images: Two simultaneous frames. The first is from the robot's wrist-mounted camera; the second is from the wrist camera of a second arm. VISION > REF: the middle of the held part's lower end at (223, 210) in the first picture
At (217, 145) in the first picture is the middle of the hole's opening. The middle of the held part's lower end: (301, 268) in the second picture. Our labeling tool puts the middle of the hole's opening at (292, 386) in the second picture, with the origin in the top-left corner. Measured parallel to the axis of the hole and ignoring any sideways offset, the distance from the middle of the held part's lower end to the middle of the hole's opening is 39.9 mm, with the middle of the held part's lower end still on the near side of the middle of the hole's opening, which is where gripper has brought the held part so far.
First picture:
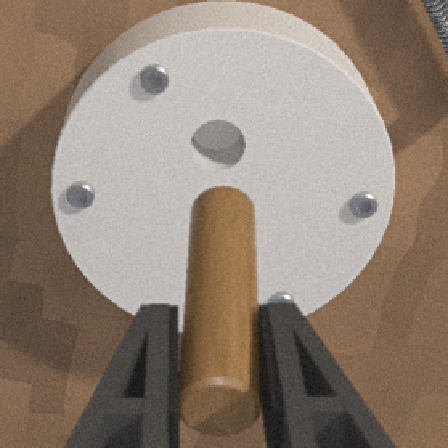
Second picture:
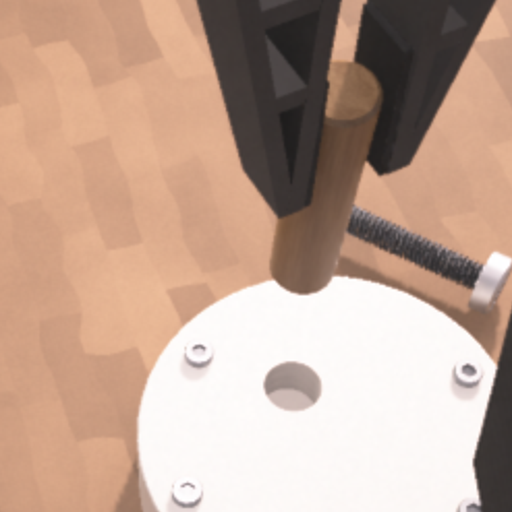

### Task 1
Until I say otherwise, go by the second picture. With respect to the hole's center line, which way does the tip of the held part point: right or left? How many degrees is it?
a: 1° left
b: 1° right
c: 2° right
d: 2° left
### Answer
d
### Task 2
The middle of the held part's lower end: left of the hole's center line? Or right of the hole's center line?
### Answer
left
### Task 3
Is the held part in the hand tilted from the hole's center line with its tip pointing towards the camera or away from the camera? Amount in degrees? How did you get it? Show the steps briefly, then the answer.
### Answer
Tip at (301, 268)
50 mm back along its center line: (337, 110)
If it were straight, that would be at (332, 83)
The difference has a component of 24.2 px towards the camera
At about 4.64 px/mm, that's 24.2 / 4.64 = 5.2 mm
Its tail end leans asin(5.2 / 50) = 6° that way, so its tip points away from the camera
Answer: away, 6°
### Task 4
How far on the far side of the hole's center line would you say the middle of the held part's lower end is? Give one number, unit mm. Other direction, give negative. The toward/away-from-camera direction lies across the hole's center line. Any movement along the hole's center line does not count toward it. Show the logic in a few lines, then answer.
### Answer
The second picture: tip at (301, 268), hole at (292, 386)
The first picture: tip at (223, 210), hole at (217, 145)
Let g be the gap along the axis, d the offset away from the second picture's camera, and s the offset to the right in the second picture
s ≈ -2.4 mm
In the second picture it looks 23.2 mm out along the axis: 0.52 g + 0.85 d + 0.01 s = 23.2
In the first picture it looks 13.0 mm out along the axis: 0.41 g - 0.67 d + 0.62 s = 13.0
Solving: g = 40.0 mm, d = 2.9 mm
Answer: 2.9
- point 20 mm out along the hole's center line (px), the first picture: (220, 183)
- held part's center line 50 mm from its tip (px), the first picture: (219, 388)
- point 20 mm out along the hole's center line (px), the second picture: (301, 337)
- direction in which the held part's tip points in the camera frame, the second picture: [-0.04, 0.36, 0.93]
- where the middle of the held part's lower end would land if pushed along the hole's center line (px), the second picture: (284, 373)
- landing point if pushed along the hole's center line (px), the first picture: (217, 131)
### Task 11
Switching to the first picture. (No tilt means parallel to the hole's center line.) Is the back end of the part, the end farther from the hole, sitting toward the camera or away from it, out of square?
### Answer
Away from it
